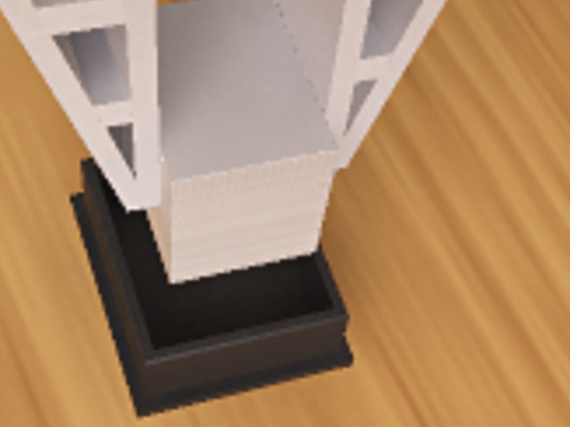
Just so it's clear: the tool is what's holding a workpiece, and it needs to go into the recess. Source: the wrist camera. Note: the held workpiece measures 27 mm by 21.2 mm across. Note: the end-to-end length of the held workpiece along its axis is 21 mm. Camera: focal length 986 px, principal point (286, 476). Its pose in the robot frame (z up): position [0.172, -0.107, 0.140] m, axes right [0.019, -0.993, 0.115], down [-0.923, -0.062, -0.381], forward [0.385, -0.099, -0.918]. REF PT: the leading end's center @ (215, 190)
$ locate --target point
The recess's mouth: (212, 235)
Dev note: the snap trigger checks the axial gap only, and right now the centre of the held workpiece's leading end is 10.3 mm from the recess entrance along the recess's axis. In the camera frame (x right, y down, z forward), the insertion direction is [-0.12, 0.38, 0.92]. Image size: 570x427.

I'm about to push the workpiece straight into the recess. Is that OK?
Yes. It's lined up and straight, so push it straight in.

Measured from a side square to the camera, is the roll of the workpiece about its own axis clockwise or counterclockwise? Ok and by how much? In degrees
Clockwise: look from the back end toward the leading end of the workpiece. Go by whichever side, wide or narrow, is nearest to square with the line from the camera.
Counterclockwise, 20°

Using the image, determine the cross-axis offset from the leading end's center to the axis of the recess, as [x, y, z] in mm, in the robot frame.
[-0.3, 0.0, 0.0]

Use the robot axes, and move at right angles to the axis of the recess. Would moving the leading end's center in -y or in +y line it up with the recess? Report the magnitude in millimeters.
0.0 mm

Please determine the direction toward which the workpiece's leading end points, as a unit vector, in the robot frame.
[0.01, 0.00, -1.00]

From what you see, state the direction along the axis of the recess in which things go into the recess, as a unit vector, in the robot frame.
[0.00, 0.00, -1.00]
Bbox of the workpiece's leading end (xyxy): [119, 105, 315, 284]
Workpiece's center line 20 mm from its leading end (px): (223, 88)
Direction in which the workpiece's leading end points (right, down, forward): [-0.11, 0.38, 0.92]
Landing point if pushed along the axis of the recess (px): (212, 234)
